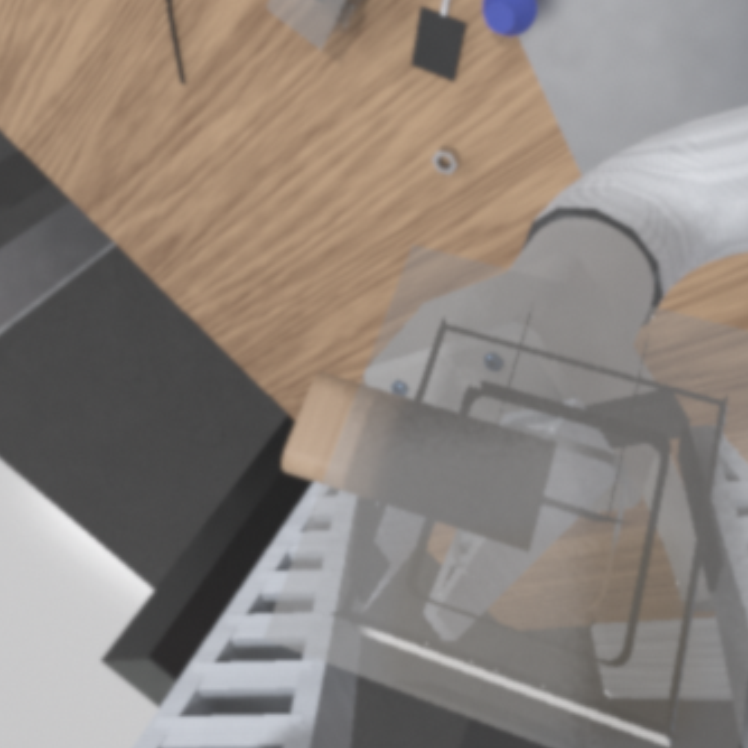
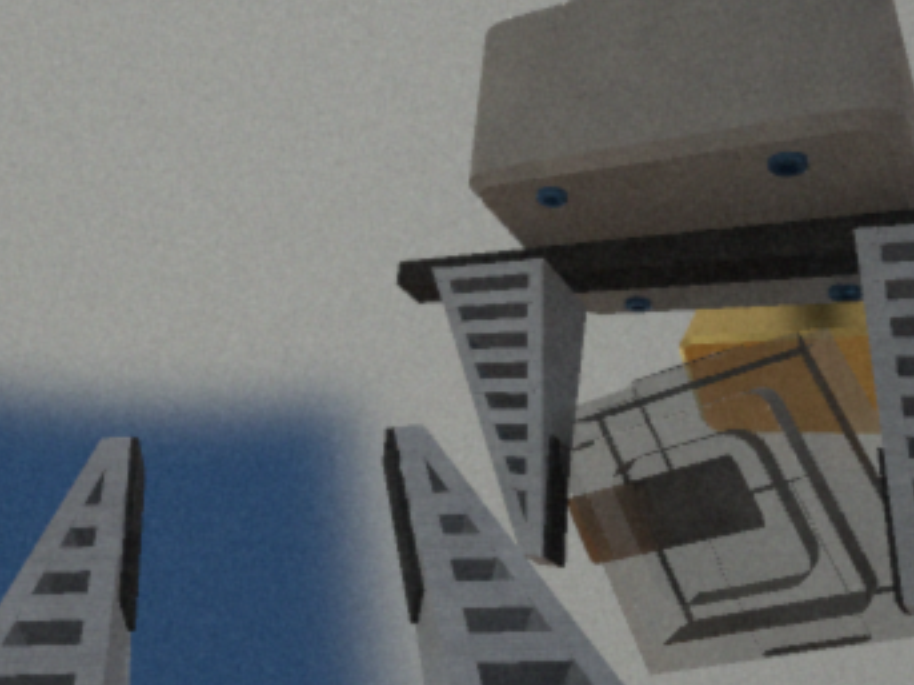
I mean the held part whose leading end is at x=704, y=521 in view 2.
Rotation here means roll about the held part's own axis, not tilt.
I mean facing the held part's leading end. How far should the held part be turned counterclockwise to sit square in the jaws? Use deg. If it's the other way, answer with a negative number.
-19
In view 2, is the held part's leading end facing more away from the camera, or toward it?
toward
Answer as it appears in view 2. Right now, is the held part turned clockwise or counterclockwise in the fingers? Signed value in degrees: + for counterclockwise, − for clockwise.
19
